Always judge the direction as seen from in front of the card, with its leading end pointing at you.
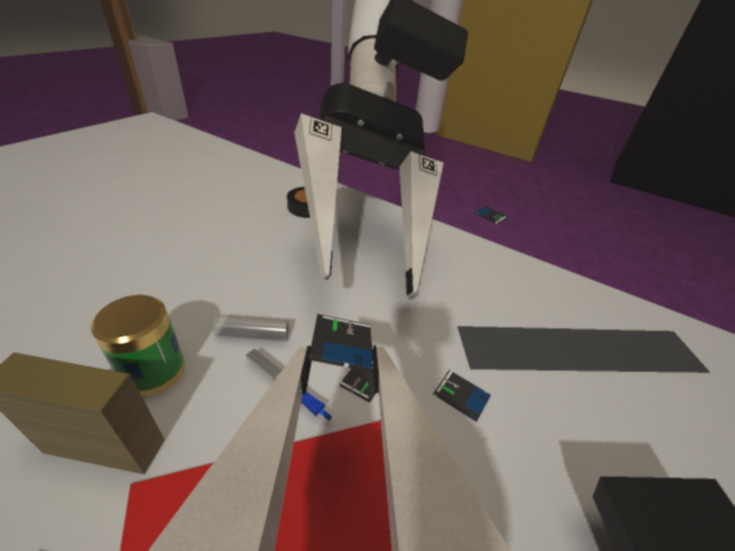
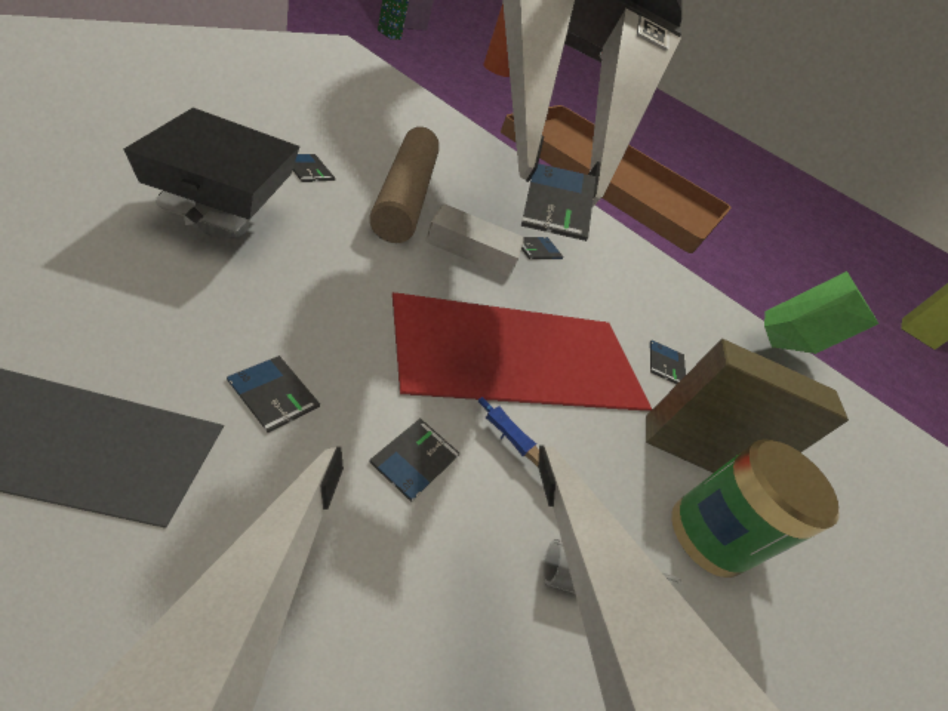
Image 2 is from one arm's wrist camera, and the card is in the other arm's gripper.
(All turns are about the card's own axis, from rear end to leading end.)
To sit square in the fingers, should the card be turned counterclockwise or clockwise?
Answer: Clockwise
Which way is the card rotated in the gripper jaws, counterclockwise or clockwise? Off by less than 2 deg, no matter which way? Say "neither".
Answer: Counterclockwise
